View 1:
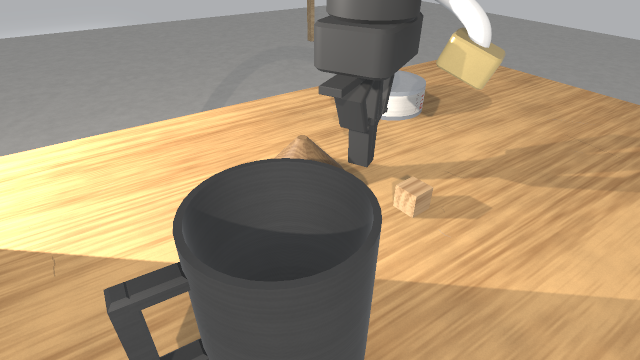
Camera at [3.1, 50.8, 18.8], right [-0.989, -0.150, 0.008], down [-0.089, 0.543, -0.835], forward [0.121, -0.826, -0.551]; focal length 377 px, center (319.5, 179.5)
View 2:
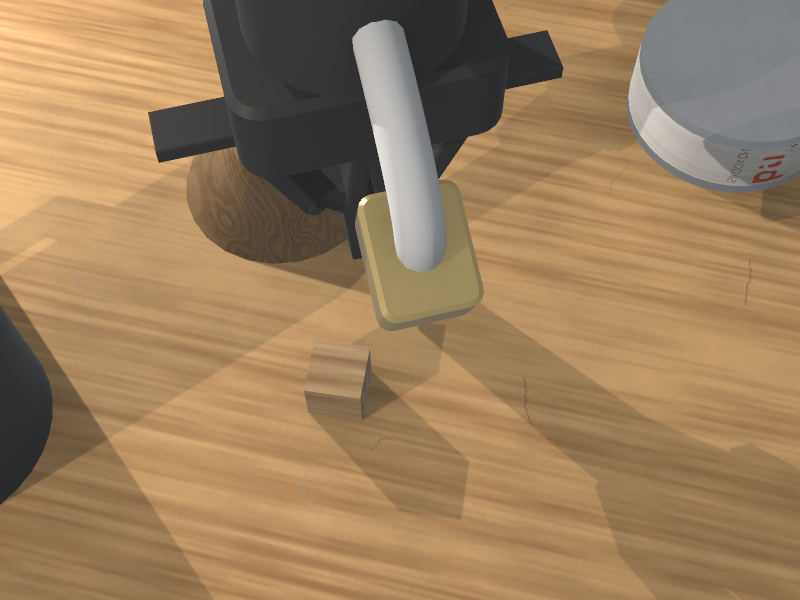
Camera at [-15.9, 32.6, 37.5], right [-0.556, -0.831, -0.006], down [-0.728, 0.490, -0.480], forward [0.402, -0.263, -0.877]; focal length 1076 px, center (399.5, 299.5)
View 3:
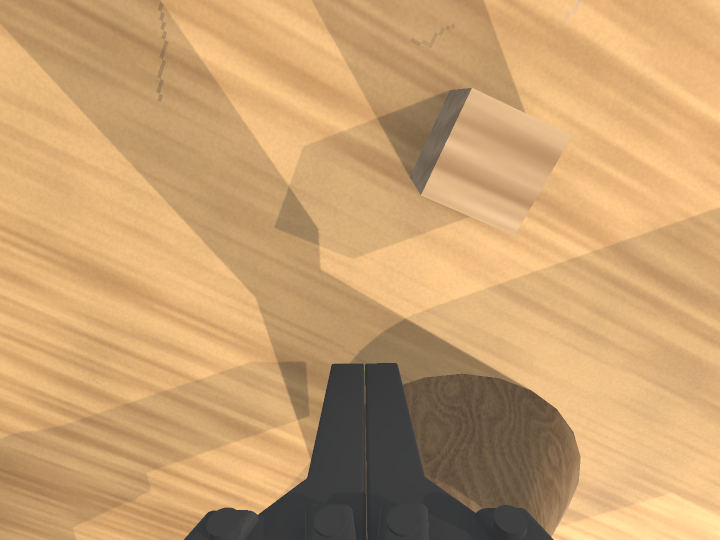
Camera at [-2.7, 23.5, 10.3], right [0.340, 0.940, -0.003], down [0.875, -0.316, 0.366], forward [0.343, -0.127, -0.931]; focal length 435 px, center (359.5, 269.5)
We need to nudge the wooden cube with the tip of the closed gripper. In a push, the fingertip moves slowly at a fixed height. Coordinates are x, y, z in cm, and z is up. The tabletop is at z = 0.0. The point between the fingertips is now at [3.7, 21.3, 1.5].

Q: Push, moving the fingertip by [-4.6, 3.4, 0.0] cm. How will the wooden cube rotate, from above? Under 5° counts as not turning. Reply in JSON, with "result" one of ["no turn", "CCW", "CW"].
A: {"result": "CW"}

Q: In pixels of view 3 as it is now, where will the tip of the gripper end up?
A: [450, 168]

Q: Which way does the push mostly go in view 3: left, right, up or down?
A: up

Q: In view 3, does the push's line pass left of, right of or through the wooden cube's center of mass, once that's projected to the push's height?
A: Left of it

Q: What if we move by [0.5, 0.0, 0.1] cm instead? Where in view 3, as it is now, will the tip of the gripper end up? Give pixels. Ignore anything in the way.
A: [372, 415]

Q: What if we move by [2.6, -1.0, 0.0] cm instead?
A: [363, 480]

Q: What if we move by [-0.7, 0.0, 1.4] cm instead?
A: [353, 409]

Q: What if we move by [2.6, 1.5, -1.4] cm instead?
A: [441, 419]

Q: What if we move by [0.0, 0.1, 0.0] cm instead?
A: [368, 394]
